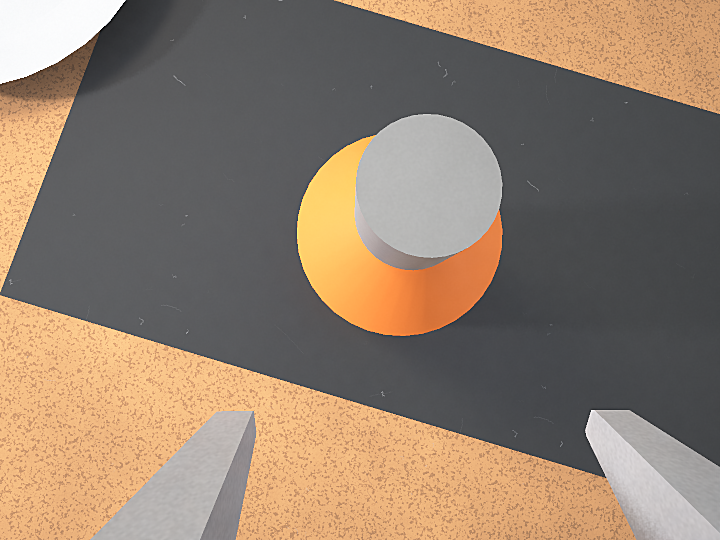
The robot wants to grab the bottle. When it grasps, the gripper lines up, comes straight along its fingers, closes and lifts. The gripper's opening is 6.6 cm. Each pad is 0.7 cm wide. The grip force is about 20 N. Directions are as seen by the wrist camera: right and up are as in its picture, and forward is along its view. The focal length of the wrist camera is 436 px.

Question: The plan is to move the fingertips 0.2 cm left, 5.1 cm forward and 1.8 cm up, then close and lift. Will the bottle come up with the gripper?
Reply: No
